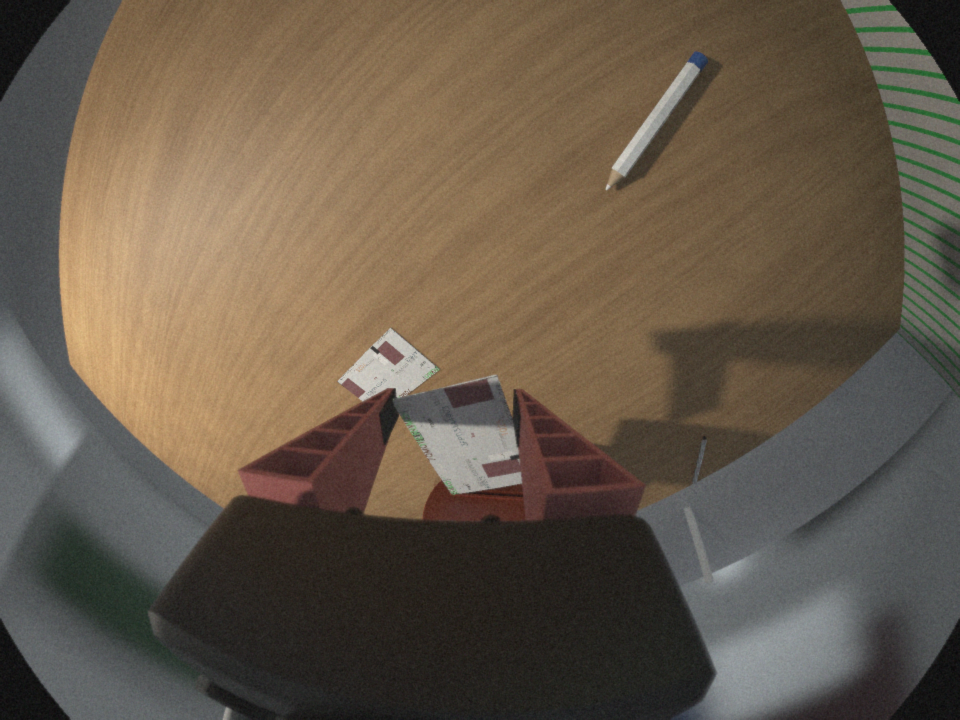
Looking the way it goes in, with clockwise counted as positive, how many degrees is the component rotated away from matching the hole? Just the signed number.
-2
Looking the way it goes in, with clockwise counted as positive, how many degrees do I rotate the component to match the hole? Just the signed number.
+2
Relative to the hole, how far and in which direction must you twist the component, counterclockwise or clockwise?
Twist it 2° clockwise.
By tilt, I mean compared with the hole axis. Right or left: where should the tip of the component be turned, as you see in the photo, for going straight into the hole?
left
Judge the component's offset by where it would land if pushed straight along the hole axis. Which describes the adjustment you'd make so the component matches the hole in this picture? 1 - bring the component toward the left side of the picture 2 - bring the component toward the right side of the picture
2
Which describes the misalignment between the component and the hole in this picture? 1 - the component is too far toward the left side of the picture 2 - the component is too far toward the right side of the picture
1
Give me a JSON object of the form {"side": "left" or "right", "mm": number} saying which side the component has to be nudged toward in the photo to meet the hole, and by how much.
{"side": "right", "mm": 2.6}
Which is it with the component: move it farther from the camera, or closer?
Move it farther from the camera, 3.5 mm.
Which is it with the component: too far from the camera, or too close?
Too close to the camera, 3.5 mm.
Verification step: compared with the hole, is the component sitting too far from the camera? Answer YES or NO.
NO
